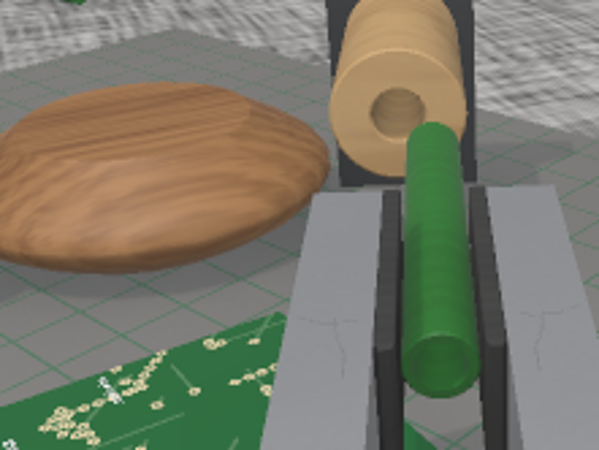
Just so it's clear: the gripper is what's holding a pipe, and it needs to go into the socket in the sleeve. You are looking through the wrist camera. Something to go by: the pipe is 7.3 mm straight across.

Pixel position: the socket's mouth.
(398,115)
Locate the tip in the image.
(432,146)
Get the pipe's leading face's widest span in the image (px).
53 px
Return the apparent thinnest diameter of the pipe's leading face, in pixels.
49 px
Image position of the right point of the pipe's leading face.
(459,147)
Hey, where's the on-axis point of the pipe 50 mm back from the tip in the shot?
(440,340)
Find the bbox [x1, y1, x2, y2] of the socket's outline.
[371, 90, 424, 140]
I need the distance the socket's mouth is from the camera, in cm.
16.0 cm
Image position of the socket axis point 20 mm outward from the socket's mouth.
(395,167)
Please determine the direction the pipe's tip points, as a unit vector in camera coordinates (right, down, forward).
[-0.06, -0.45, 0.89]
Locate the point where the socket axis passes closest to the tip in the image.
(396,149)
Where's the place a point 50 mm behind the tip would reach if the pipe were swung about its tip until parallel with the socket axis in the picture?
(440,340)
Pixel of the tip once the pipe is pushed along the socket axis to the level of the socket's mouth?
(431,113)
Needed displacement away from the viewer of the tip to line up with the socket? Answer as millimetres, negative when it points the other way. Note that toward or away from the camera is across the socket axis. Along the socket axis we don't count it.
0.4
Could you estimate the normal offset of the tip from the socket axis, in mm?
5.0 mm
